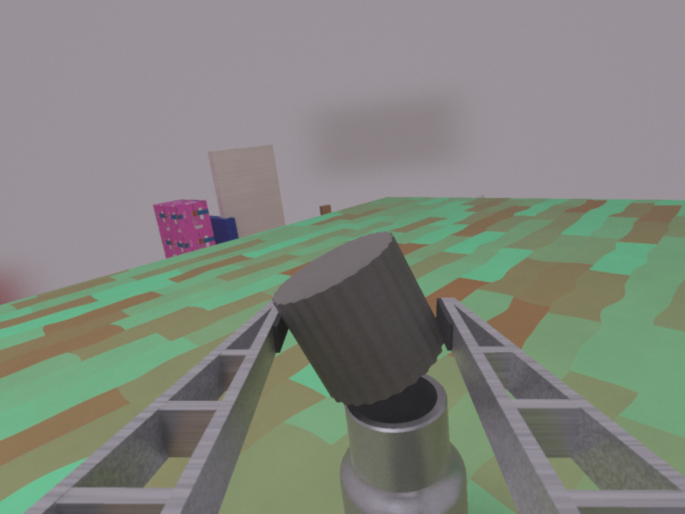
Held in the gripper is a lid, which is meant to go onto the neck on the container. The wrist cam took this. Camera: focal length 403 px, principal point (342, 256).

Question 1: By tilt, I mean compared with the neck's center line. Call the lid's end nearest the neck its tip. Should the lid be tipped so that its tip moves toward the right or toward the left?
Its tip should move toward the left.
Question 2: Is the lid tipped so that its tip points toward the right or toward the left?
Its tip points toward the right.
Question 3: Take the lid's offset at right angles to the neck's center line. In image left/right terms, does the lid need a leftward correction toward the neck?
No
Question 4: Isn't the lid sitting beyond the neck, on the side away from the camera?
Yes
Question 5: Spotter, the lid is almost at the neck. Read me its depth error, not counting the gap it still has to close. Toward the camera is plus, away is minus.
-1.8 mm
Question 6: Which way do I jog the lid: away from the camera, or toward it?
toward
